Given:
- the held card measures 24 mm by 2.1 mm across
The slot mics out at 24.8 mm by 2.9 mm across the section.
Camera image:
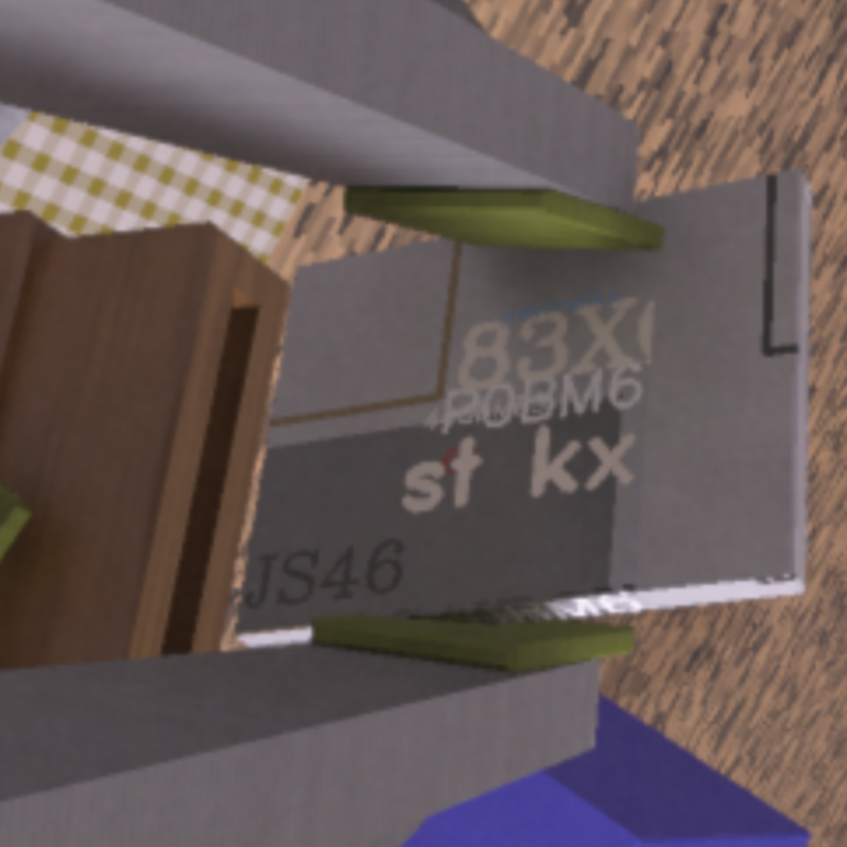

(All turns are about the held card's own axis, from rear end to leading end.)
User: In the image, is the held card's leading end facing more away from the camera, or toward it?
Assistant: away
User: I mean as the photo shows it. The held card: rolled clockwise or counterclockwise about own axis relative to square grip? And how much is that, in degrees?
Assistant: clockwise, 25.8 degrees
